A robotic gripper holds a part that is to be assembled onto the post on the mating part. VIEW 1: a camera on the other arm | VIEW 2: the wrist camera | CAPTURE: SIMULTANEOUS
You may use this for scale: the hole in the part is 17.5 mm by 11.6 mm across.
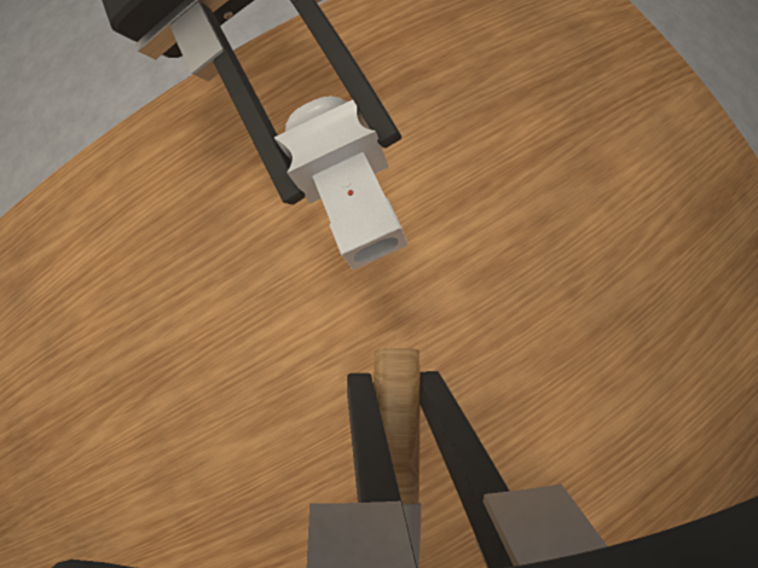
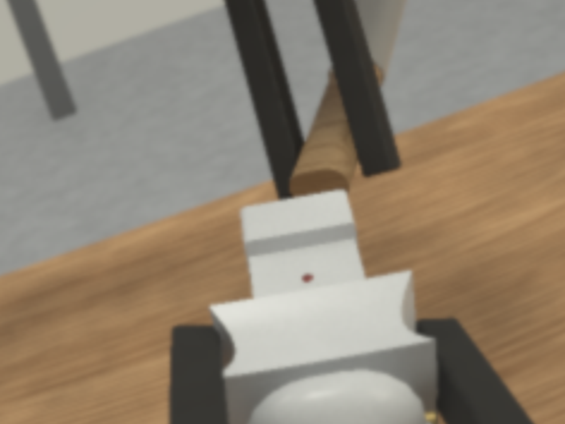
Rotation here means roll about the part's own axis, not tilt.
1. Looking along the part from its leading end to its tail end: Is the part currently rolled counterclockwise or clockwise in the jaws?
clockwise
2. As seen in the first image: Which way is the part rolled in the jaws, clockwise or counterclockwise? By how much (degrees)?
clockwise, 11°
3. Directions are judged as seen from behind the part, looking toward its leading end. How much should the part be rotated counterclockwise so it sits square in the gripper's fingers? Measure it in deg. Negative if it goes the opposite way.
-11
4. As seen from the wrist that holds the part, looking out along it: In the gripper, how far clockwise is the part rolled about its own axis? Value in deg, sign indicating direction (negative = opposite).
-11
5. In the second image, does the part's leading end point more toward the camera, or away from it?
away
